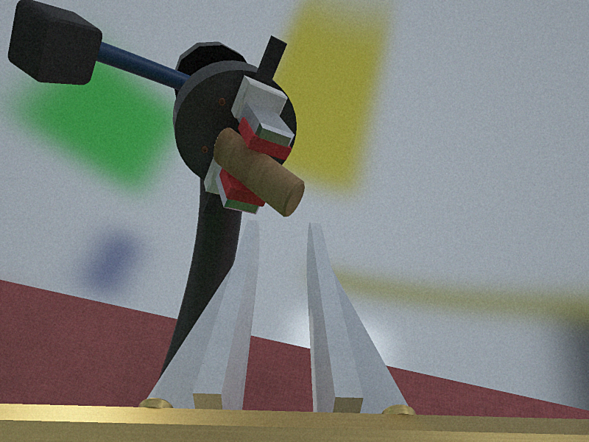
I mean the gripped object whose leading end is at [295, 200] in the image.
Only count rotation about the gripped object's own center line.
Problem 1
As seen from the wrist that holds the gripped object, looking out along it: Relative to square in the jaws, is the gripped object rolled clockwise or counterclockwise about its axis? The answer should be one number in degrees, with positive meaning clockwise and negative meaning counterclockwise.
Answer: 16
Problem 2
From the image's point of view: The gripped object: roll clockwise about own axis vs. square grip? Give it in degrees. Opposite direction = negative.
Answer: -16
